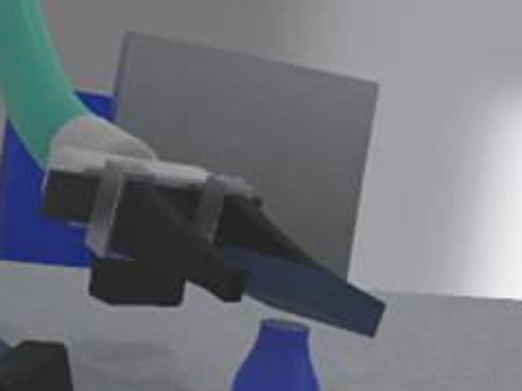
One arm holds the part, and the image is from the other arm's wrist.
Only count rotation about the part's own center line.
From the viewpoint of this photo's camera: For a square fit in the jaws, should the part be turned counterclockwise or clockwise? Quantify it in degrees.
counterclockwise, 18.8°
